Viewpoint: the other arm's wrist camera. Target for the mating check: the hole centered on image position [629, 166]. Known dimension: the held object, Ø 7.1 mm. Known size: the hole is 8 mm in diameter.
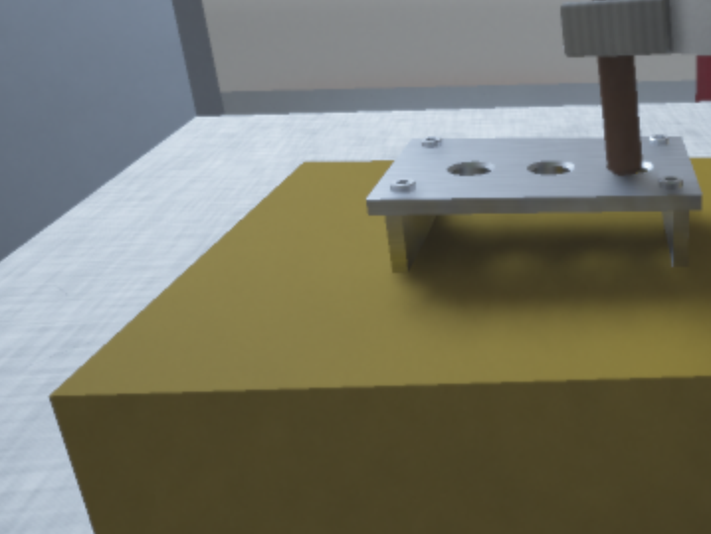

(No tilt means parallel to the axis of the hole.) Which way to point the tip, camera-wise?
Away from the camera.

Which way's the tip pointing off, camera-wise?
Toward the camera.
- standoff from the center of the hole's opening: 0.5 mm
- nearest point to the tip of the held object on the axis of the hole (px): [629, 164]

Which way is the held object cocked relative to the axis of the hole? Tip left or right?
right

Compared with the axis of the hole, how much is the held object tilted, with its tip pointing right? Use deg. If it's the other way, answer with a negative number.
+4
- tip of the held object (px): [625, 173]
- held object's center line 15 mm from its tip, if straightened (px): [625, 97]

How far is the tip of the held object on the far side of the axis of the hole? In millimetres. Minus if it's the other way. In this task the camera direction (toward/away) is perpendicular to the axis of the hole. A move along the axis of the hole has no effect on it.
-5.8

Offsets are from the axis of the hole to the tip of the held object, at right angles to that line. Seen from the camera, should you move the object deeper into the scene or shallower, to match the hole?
Deeper
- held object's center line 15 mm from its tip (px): [619, 96]
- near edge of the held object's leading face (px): [625, 175]
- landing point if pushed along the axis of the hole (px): [625, 175]
